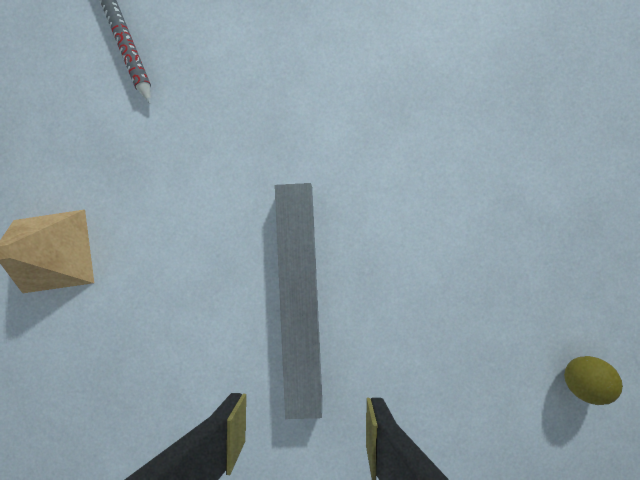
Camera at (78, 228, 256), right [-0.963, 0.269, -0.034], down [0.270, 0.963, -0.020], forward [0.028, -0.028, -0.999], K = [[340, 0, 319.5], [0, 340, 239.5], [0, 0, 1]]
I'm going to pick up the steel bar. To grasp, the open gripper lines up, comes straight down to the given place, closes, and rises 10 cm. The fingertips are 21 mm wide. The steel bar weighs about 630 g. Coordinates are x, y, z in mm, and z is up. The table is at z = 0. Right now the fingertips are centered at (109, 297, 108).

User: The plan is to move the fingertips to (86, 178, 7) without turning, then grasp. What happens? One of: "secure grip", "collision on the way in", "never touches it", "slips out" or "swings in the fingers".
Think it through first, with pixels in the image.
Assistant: Open fingertips: (268, 183) and (338, 184)
Their height above the table: 7 mm
Way in: clear.
The fingers overlap it by 13 mm from their tips.
Width at the pads: 25 mm
Once gripped, the pads press on it head-on.
Weight: about 630 g
Center of mass: (299, 298), 79 mm horizontally from the middle of where it's gripped
That's more twist than the pads can resist.
Answer: swings in the fingers

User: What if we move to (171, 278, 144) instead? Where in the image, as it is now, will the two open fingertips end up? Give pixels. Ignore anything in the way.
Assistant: (27, 462) and (179, 468)

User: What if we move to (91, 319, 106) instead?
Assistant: (301, 453) and (421, 458)

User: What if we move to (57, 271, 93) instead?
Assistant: (345, 320) and (455, 323)

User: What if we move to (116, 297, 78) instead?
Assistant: (248, 392) and (348, 395)
